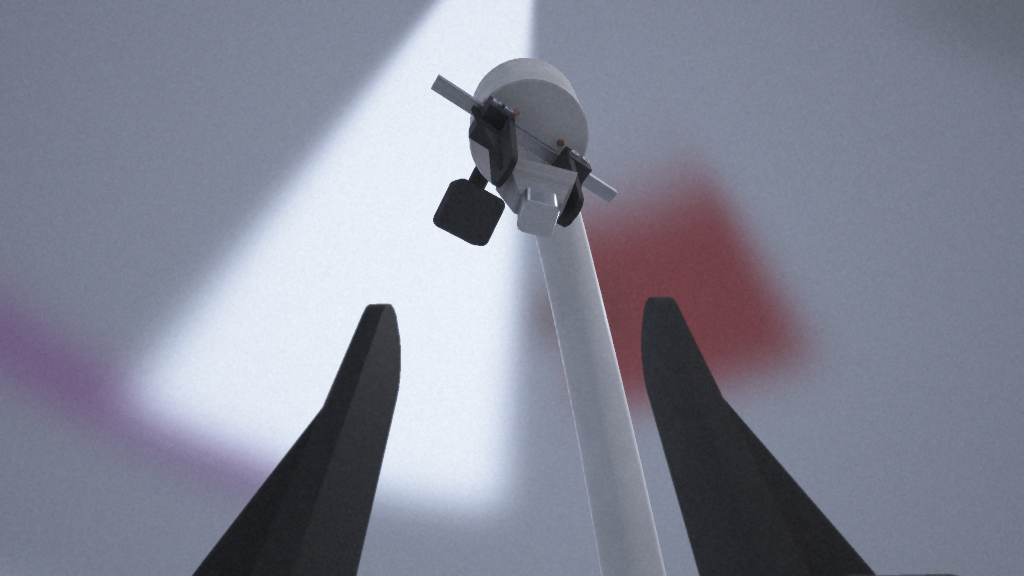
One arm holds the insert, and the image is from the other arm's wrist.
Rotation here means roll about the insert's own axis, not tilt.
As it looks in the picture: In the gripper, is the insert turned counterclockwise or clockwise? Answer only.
counterclockwise
